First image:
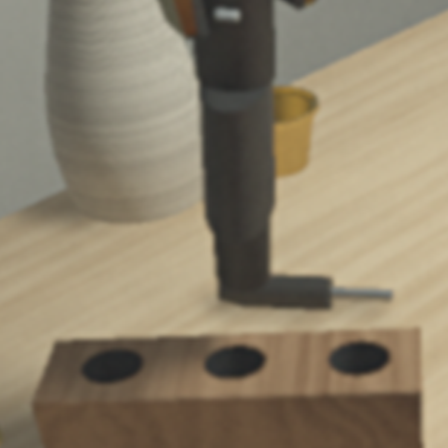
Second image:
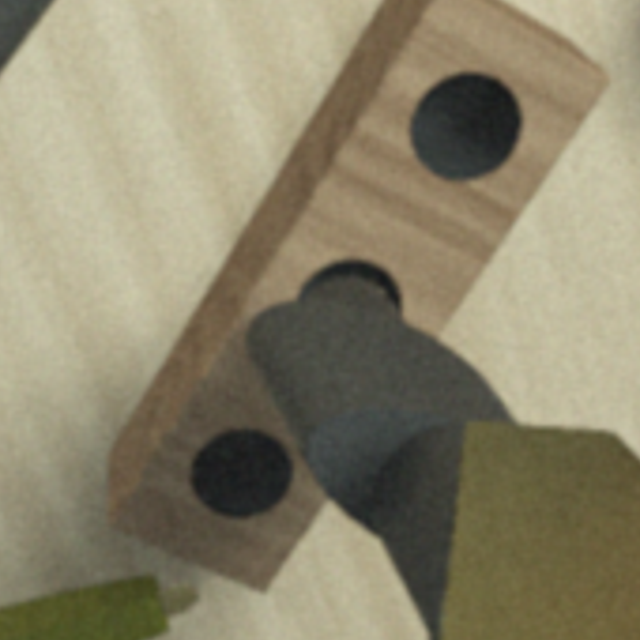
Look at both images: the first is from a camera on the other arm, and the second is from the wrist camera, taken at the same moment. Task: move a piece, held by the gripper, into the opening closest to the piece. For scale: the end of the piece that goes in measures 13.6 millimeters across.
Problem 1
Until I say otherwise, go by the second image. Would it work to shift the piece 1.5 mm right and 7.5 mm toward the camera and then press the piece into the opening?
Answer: Not yet. That move goes the wrong way. Swing the piece's tail end 6° left, pivoting on its leading end. Move the piece 1.5 mm right and 7.5 mm away from the camera. Then slide it straight in.
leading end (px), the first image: (243, 275)
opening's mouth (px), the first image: (235, 362)
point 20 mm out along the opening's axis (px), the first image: (224, 289)
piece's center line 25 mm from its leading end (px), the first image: (239, 177)
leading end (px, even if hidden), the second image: (342, 325)
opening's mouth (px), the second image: (348, 309)
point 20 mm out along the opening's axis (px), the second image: (371, 371)
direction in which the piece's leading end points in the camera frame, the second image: [-0.16, -0.39, 0.91]
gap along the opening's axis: 19.6 mm
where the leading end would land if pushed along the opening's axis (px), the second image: (322, 266)
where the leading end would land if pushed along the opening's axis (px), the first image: (253, 346)

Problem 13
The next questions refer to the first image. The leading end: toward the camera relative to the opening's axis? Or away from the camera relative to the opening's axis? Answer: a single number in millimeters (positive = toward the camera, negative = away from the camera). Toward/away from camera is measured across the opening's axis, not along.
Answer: -5.9

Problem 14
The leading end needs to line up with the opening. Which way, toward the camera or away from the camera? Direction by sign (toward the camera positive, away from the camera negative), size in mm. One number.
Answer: 5.9
